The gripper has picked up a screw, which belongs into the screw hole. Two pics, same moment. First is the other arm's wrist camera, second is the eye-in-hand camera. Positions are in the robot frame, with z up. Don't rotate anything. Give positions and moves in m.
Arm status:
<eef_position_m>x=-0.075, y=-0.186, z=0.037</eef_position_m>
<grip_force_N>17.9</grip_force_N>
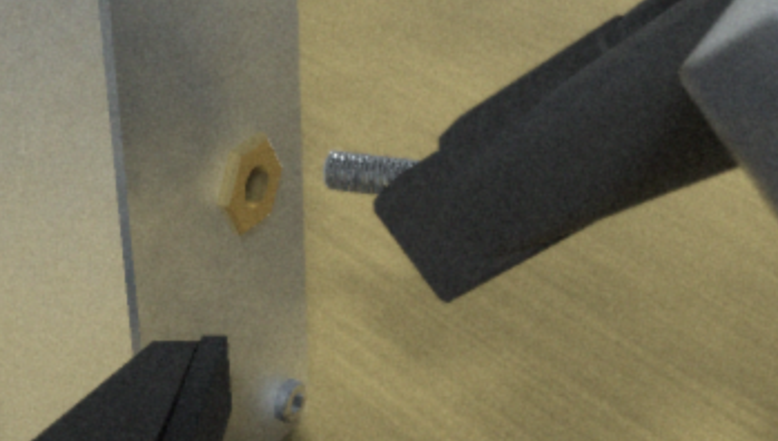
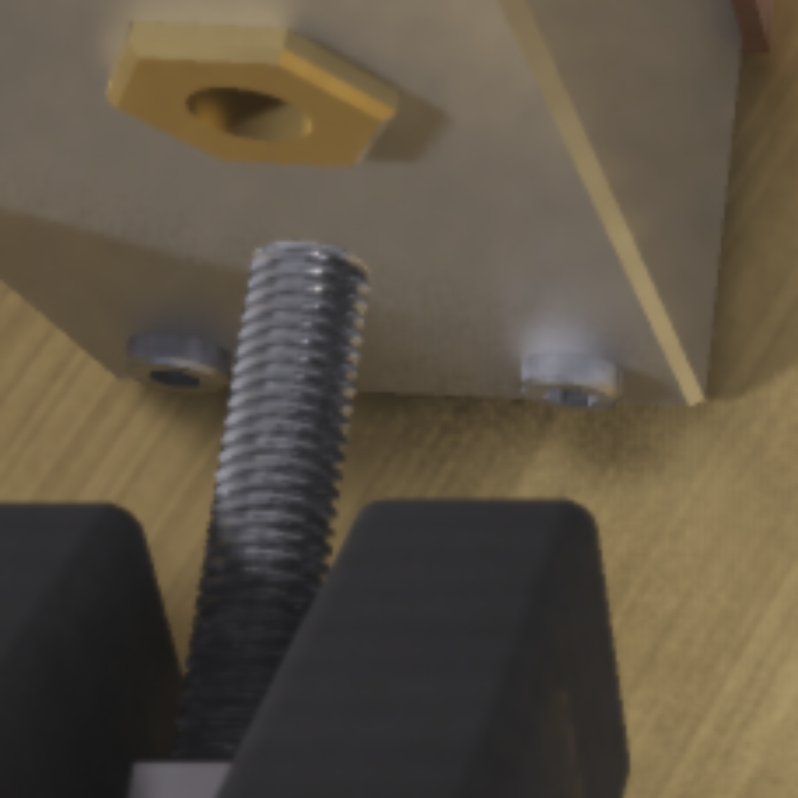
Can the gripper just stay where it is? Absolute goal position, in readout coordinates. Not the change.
x=-0.075, y=-0.186, z=0.037

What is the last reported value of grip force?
17.9 N
